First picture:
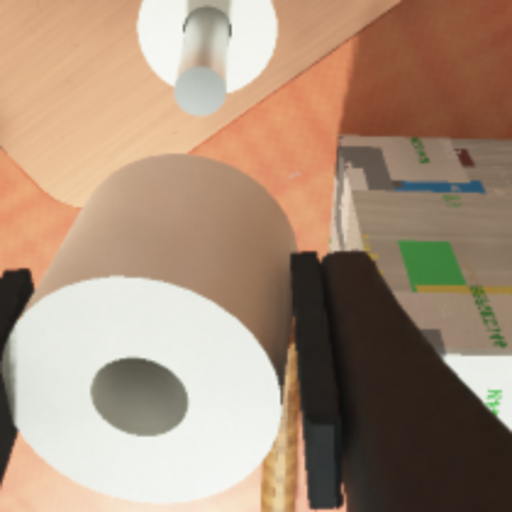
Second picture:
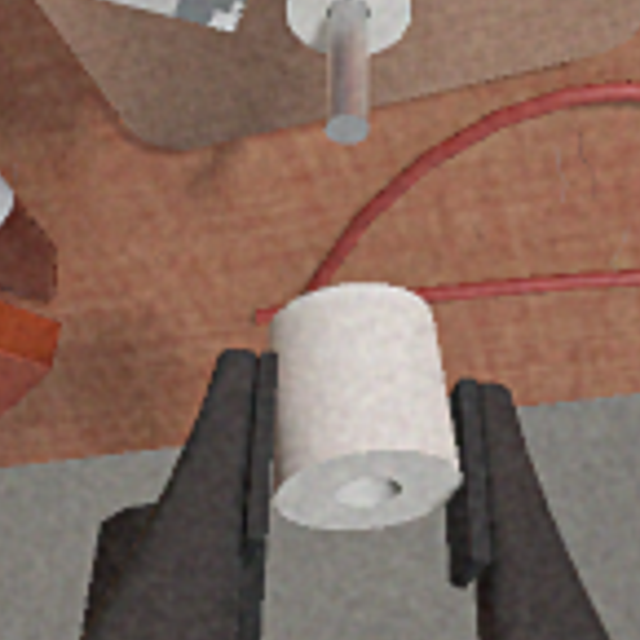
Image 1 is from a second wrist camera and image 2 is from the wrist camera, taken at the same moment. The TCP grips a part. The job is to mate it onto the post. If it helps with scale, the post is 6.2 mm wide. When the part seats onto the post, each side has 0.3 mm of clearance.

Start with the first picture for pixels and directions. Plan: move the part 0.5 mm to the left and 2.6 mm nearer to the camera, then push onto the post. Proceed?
Not yet. Tilt the part's tail end 6.4 degrees to the right, pivoting on its leading end. Then make that move, and slide it straight on.
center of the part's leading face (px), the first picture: [186, 254]
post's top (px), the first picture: [200, 91]
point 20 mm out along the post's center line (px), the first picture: [191, 163]
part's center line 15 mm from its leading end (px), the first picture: [151, 359]
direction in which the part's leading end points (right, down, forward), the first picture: [0.11, -0.46, 0.88]
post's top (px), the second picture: [347, 129]
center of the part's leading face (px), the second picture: [349, 327]
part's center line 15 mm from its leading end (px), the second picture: [364, 452]
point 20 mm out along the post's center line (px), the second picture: [345, 247]
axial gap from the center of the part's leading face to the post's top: 33.2 mm
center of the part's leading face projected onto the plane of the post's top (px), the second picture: [351, 117]
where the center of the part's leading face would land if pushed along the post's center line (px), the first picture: [202, 112]
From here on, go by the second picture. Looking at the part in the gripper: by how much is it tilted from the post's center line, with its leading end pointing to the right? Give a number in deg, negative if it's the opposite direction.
-6.4
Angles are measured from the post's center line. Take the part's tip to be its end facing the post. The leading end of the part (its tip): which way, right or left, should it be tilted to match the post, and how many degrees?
Right, 6.4°
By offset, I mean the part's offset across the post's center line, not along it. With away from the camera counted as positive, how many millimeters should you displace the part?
2.6 mm
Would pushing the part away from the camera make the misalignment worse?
No
